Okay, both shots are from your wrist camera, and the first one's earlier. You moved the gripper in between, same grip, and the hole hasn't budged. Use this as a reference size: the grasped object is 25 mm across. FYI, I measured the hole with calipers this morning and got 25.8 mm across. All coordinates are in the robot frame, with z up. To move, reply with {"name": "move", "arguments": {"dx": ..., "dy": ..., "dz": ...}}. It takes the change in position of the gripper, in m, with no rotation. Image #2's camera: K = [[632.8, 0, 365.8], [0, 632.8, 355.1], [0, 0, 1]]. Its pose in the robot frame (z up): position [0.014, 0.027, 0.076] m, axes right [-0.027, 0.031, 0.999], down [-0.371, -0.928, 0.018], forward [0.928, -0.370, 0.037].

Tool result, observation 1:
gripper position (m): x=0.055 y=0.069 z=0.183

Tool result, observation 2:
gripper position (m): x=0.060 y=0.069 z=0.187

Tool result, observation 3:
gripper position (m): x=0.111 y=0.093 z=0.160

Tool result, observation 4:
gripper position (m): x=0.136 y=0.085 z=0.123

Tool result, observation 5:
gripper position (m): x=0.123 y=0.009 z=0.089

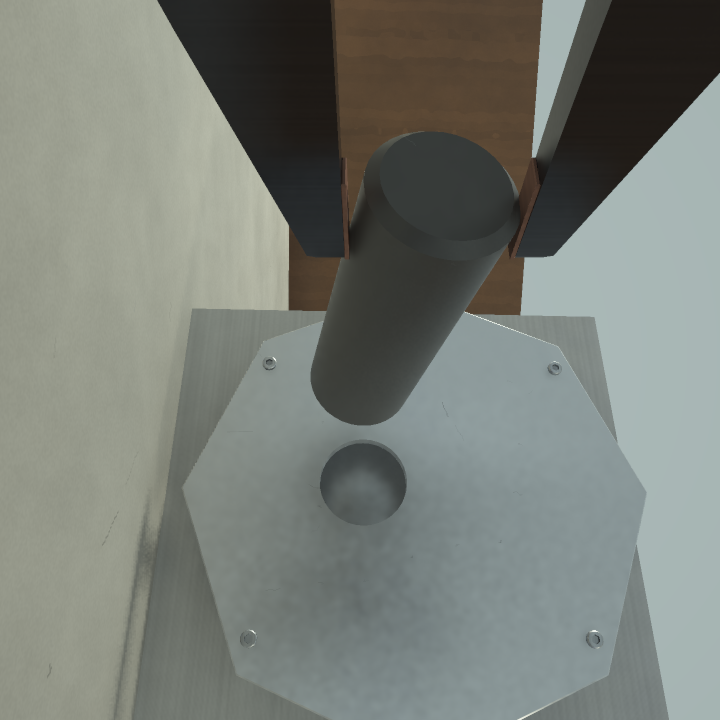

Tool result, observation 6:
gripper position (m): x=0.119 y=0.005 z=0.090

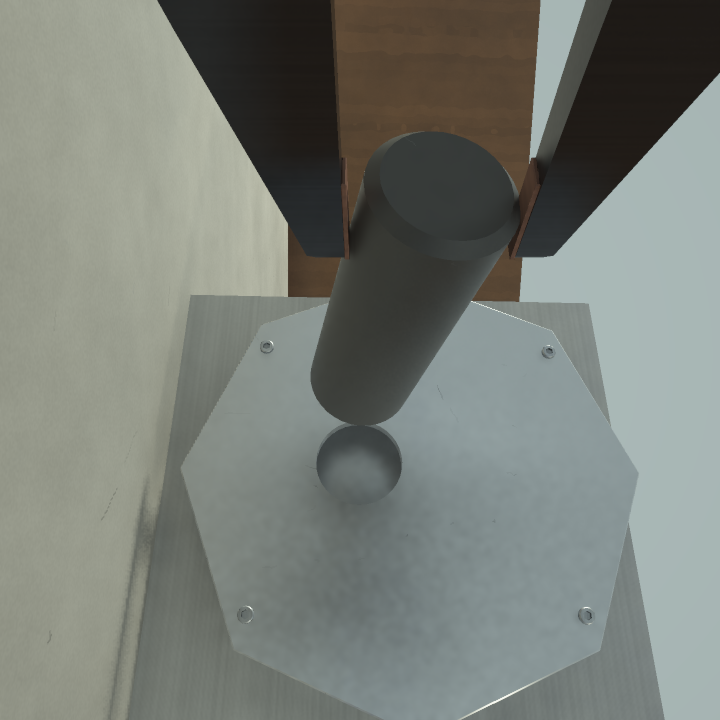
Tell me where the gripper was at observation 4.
x=0.136 y=0.085 z=0.123
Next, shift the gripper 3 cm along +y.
{"name": "move", "arguments": {"dx": 0.000, "dy": 0.030, "dz": 0.000}}
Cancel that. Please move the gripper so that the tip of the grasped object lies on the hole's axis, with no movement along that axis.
{"name": "move", "arguments": {"dx": -0.007, "dy": -0.006, "dz": 0.001}}
